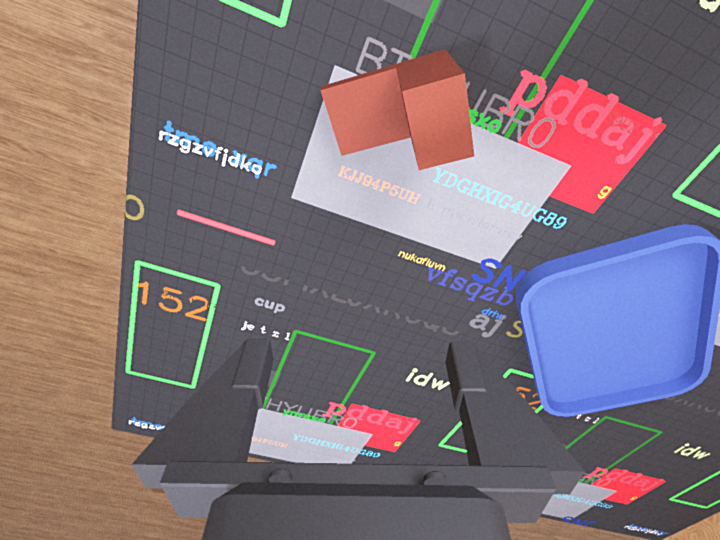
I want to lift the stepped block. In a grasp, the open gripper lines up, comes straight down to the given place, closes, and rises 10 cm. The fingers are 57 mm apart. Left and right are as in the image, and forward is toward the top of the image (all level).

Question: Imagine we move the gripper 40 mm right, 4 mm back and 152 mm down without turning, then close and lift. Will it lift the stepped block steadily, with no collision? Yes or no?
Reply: No

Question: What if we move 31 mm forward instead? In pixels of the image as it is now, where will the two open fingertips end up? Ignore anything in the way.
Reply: (257, 275) and (459, 278)

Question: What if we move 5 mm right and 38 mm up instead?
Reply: (265, 461) and (489, 464)

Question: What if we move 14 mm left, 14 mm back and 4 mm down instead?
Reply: (238, 367) and (399, 370)
